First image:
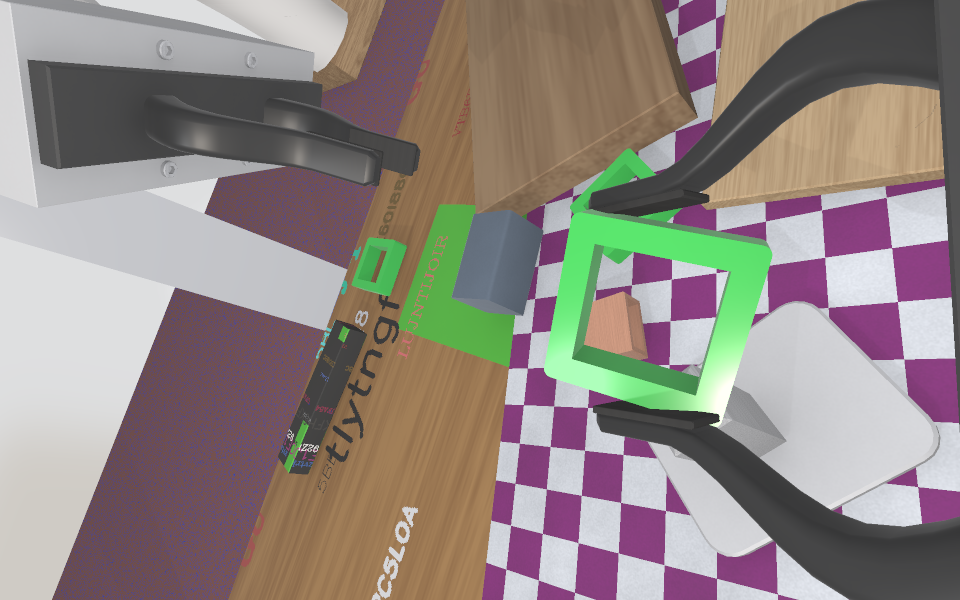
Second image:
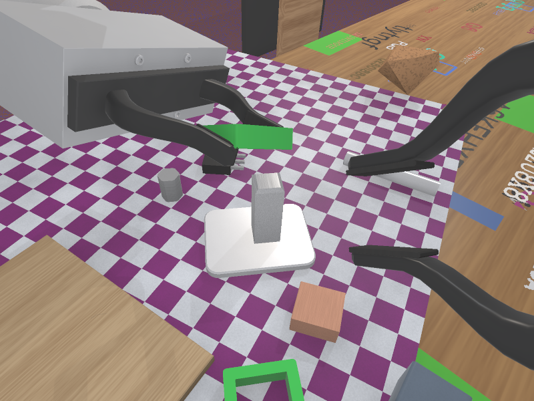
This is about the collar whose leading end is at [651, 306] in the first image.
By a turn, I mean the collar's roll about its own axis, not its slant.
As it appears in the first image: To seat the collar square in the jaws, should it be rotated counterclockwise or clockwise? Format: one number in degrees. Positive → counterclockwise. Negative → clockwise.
17
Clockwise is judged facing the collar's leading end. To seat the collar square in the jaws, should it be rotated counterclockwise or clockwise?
clockwise
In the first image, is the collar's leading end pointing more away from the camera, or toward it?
away
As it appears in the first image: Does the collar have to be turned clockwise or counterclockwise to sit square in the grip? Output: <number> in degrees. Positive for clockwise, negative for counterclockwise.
-17
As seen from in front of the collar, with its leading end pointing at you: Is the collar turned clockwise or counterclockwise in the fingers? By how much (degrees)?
17° counterclockwise
